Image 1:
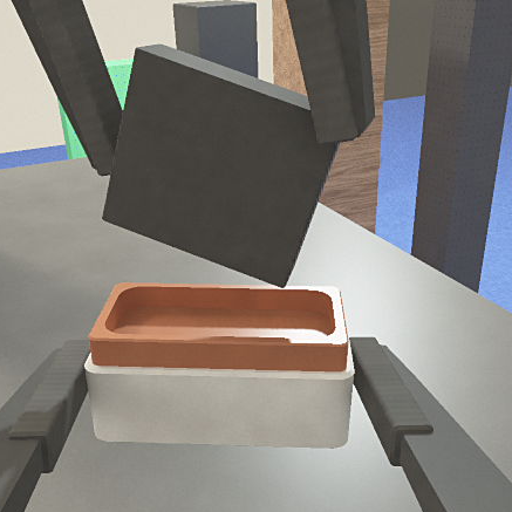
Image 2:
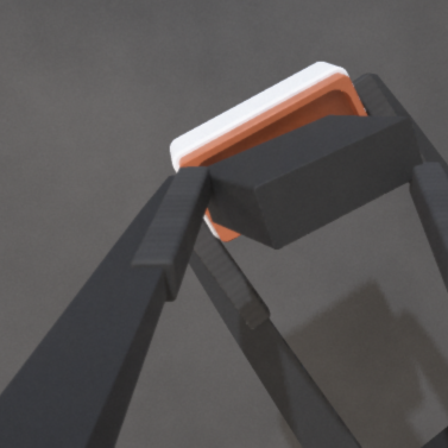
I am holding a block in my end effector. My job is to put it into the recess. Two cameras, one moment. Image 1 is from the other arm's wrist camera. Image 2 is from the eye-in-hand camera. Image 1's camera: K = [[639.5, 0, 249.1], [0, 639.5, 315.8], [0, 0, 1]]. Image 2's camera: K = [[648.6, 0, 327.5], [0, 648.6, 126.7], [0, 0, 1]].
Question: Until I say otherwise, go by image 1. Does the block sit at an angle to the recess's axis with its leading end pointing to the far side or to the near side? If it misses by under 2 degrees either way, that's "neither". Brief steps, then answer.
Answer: If it were straight, the block would be seen about 67° from end-on
It's seen about 66° from end-on
Its rear end leans 67 - 66 = 1° to the near side, so its leading end points to the far side
Answer: neither
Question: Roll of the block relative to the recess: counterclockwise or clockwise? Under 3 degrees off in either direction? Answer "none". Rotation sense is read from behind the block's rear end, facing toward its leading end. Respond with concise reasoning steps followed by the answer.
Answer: Across its leading end, its midline runs from [113, 210] to [289, 276]
Matched to the recess, that would run from [108, 215] to [291, 270]
So it's rolled about 10° clockwise
Answer: clockwise
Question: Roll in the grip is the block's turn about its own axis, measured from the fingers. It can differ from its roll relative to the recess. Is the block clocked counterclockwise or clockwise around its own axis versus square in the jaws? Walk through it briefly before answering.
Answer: Across its leading end, its midline runs from [113, 210] to [289, 276]
Square in the fingers, that would run from [130, 204] to [279, 286]
So it's rolled about 19° counterclockwise
Answer: counterclockwise
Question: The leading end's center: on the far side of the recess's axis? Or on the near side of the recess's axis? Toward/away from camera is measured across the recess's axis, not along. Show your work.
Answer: Image 1: leading end at [201, 243], recess at [222, 310]
Image 2: leading end at [274, 166], recess at [285, 158]
Let g be the gap along the axis, d the offset away from image 1's camera, and s the offset to the right in image 1
s ≈ -3.8 mm
In image 1 it looks 13.4 mm out along the axis: 0.88 g + 0.48 d + 0.01 s = 13.4
In image 2 it looks -0.5 mm out along the axis: 0.31 g - 0.94 d + 0.13 s = -0.5
Solving: g = 12.9 mm, d = 4.3 mm
Answer: far side
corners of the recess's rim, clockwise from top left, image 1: [123, 286], [330, 290], [337, 338], [99, 333]
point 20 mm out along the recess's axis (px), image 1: [219, 216]
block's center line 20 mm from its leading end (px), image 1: [228, 146]
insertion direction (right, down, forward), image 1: [0.00, 0.87, 0.49]
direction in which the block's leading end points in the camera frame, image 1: [-0.29, 0.83, 0.48]
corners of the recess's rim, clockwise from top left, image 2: [189, 168], [343, 83], [375, 149], [227, 234]
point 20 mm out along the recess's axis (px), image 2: [304, 178]
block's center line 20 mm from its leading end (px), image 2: [316, 174]
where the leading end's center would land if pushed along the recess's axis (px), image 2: [264, 154]
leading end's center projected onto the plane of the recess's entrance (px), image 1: [203, 301]
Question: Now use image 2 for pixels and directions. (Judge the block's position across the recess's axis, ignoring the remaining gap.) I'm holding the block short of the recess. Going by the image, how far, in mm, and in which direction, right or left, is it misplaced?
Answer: 5.5 mm, left
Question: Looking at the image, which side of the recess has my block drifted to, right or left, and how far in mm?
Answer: Left, 5.5 mm
